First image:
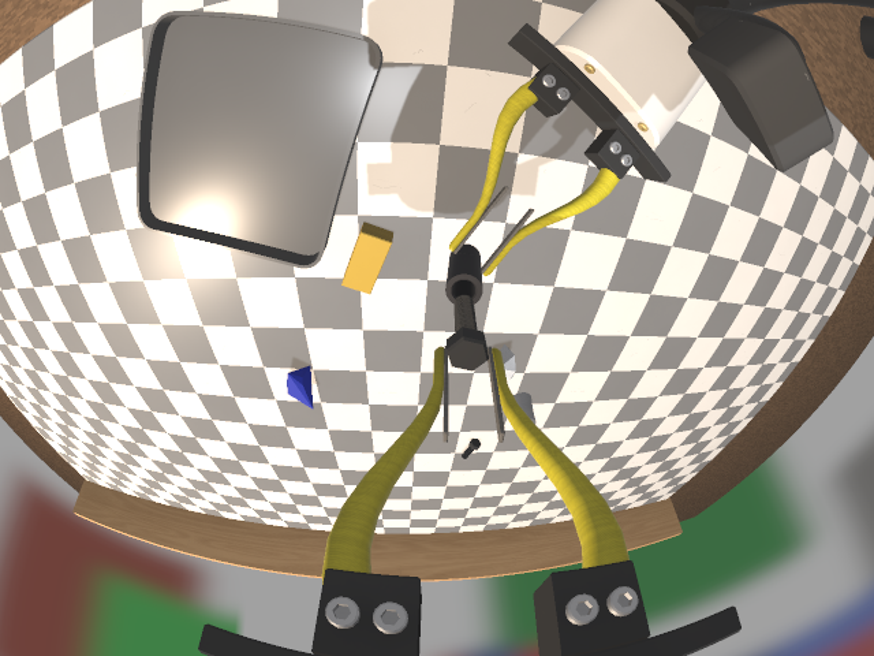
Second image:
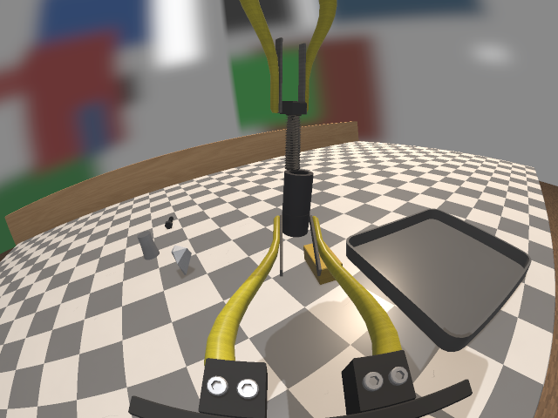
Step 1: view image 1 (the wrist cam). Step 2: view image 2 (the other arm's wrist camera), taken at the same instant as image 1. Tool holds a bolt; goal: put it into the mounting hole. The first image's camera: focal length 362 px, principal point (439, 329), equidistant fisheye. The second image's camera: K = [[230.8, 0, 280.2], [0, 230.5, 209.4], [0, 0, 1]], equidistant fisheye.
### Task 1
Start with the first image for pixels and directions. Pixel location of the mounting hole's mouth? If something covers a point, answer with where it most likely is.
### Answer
(464, 290)

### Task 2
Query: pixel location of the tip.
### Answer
(463, 302)

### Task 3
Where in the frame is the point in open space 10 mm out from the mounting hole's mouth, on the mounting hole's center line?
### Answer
(463, 303)

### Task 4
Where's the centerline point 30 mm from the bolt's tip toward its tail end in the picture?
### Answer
(467, 348)

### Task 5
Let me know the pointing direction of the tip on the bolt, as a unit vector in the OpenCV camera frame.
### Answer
[0.02, -0.56, 0.83]

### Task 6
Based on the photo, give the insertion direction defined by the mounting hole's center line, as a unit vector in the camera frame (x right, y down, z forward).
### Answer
[0.07, -0.57, 0.82]

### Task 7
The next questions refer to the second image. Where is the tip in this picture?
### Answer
(292, 168)

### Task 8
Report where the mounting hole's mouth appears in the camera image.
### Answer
(298, 172)

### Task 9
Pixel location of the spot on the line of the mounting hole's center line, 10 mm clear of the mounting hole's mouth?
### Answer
(300, 152)

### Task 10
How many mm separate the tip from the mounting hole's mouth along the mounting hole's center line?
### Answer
0.8 mm

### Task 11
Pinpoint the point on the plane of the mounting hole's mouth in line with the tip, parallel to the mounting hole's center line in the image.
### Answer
(292, 170)

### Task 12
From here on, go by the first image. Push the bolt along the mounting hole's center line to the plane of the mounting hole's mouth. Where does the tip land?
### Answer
(463, 301)

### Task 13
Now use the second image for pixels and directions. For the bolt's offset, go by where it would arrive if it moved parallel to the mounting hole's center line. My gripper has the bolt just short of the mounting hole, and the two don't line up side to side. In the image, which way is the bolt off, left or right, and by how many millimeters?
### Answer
Left, 3.4 mm

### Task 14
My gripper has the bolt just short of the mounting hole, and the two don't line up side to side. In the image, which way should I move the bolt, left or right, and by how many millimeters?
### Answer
Right, 3.4 mm

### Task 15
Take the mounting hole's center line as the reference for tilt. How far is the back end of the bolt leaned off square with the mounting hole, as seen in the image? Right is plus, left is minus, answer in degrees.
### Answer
-1.9°

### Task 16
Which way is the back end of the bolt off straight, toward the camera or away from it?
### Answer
Toward the camera, by 3.0°.

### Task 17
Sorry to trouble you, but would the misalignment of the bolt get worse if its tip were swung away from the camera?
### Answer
Yes

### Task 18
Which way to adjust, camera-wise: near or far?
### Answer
Near.

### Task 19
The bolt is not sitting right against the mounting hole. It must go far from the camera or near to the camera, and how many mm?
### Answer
Near to the camera, by 3.6 mm.
